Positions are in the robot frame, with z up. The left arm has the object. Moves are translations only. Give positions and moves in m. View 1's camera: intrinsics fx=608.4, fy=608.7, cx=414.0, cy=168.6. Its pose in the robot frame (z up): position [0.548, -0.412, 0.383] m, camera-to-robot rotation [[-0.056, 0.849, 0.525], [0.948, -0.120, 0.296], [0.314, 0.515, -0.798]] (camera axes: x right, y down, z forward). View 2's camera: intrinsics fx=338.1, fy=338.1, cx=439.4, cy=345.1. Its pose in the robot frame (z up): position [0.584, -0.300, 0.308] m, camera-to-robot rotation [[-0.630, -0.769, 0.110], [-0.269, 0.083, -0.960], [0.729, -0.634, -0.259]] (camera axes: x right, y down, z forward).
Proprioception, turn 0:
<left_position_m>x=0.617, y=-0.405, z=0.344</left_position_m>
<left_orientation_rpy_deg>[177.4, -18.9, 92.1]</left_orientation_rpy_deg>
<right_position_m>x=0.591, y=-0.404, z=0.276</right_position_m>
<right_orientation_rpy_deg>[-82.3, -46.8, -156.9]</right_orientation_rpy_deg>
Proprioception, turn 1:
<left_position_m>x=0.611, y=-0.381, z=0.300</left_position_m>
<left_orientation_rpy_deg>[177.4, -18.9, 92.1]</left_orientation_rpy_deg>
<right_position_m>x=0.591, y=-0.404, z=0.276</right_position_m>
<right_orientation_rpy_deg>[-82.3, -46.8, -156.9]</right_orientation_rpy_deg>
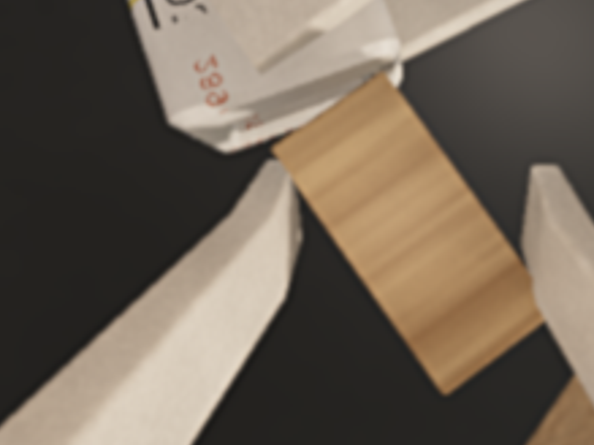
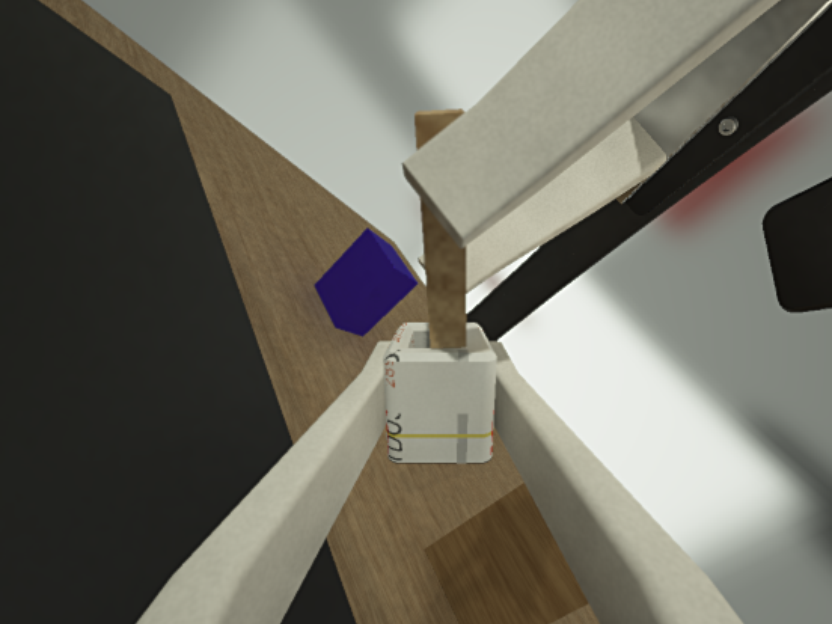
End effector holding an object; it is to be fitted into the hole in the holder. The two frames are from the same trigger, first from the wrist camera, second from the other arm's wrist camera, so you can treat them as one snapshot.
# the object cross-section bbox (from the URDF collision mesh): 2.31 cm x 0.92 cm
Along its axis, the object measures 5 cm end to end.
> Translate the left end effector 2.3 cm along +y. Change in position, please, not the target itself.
x=0.000, y=0.023, z=0.000
